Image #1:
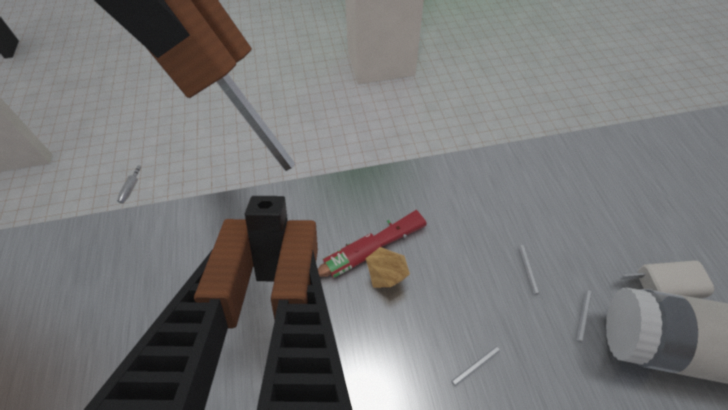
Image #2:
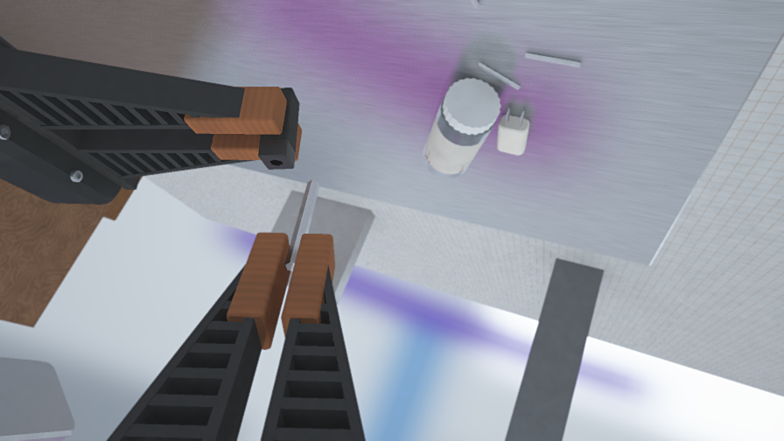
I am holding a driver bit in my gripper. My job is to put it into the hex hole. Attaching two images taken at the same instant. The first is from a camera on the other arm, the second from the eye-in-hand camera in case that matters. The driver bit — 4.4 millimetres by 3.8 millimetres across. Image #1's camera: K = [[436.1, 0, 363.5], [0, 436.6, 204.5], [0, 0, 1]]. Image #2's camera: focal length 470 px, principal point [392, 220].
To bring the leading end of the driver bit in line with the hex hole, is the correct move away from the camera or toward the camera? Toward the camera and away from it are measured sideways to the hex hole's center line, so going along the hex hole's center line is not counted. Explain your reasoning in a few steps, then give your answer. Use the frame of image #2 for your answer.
Image #2: tip at [313, 184], hex hole at [276, 163]
Image #1: tip at [290, 167], hex hole at [265, 204]
Let g be the gap along the axis, d the offset away from image #2's camera, and s the offset to the right in image #2
s ≈ 13.1 mm
In image #2 it looks 5.8 mm out along the axis: 0.9 g + 0.44 d - 0.02 s = 5.8
In image #1 it looks 9.0 mm across the axis (right is positive): 0.84 d + 0.55 s = 9.0
Solving: g = 5.7 mm, d = 2.1 mm
So: Toward

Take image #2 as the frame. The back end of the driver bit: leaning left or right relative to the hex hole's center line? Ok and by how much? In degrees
Left, 7°

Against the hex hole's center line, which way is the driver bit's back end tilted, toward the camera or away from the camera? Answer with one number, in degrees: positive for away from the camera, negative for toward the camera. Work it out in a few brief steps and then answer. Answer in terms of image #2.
If it were straight, the driver bit would be seen about 66° from end-on
It's seen about 36° from end-on
Its back end leans 66 - 36 = 30° toward the camera, so its tip points away from the camera
So: -30
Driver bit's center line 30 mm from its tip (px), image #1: [226, 83]
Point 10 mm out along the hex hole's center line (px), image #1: [261, 174]
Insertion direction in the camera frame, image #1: [-0.02, 0.82, 0.57]
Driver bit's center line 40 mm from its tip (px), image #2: [292, 264]
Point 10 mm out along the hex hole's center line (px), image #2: [273, 189]
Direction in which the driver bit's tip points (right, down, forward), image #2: [0.02, -0.63, 0.78]
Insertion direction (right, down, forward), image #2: [0.01, -0.94, 0.34]
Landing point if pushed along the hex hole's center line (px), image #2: [314, 169]
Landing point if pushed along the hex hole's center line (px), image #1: [291, 183]

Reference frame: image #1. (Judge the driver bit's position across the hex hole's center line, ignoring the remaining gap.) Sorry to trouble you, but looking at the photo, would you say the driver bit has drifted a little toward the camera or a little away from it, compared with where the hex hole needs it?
away
